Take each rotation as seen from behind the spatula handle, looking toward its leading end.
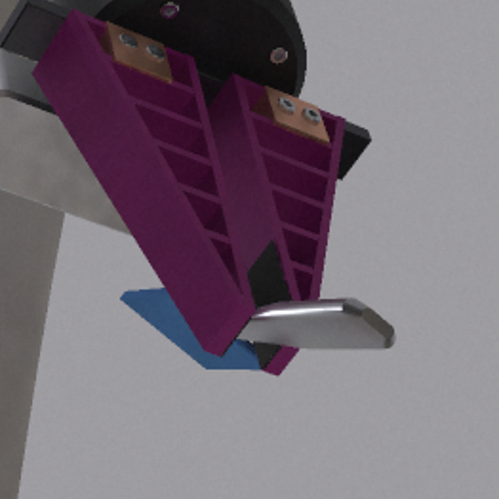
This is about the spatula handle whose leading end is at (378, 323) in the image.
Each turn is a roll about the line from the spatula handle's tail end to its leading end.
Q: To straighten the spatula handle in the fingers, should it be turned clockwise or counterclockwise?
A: clockwise
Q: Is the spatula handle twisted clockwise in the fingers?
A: no
